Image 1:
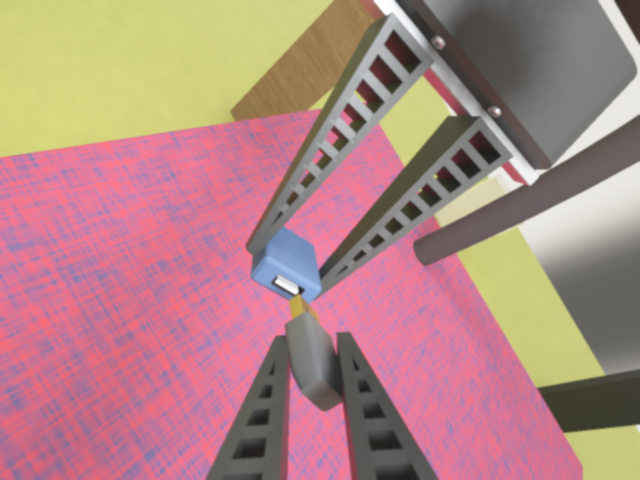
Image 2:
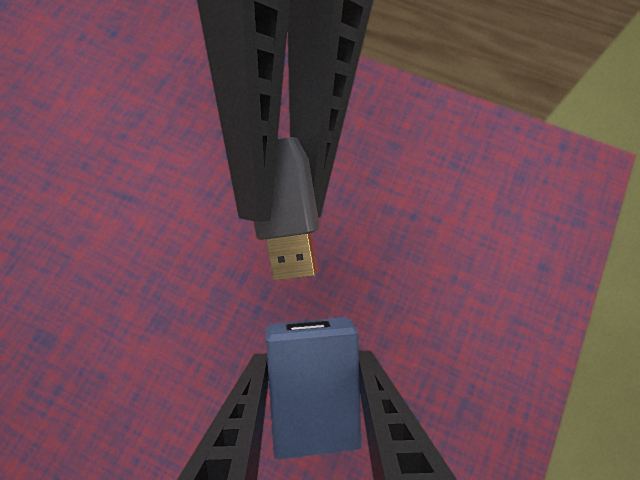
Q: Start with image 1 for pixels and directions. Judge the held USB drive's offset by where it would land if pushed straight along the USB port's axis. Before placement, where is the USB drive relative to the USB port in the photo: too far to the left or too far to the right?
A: It's too far to the right.
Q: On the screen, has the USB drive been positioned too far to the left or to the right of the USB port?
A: It has been positioned too far to the right.
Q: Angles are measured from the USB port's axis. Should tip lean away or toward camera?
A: away
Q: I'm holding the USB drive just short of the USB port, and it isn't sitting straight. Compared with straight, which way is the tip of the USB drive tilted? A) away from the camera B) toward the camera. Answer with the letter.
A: B
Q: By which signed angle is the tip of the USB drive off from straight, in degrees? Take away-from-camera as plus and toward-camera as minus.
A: -5°
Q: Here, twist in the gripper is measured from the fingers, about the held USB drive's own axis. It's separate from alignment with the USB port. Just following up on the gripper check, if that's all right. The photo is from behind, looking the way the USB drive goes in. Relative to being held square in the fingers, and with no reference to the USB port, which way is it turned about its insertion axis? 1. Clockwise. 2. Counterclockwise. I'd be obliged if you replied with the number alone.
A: 2
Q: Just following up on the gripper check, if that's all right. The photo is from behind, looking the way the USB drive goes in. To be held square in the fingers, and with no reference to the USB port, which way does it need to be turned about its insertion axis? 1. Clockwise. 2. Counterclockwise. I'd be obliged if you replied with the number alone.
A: 1
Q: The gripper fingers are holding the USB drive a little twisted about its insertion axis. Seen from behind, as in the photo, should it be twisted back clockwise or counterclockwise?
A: Clockwise
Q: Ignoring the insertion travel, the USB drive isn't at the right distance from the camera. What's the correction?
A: Move it farther from the camera.
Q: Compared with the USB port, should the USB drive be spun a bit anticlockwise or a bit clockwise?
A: anticlockwise
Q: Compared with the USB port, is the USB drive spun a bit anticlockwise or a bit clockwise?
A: clockwise
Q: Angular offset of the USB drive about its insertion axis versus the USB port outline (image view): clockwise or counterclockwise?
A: clockwise
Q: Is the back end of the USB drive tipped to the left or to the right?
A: right
